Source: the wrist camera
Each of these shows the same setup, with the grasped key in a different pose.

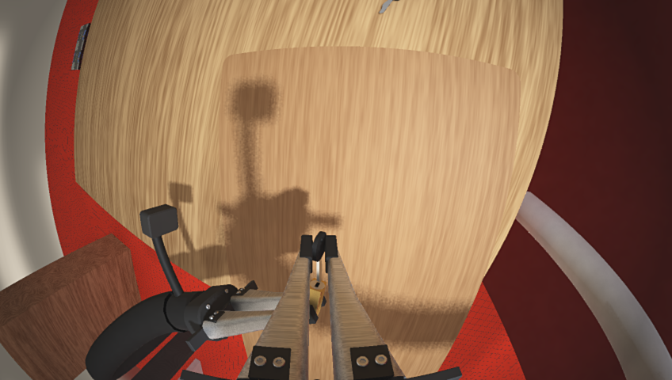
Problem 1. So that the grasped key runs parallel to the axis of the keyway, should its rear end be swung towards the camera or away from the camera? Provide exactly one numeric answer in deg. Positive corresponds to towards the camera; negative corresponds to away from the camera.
-11
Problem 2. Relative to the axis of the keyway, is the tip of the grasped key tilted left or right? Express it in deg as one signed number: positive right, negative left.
9
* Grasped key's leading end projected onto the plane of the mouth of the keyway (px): (319, 281)

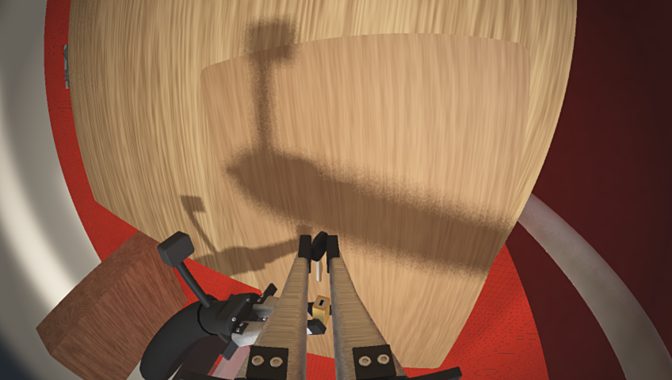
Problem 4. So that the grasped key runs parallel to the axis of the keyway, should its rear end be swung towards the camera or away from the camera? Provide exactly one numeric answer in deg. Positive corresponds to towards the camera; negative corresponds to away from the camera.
1
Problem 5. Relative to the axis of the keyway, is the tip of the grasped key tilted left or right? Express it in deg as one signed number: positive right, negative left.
1
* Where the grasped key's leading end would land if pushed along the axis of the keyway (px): (319, 301)
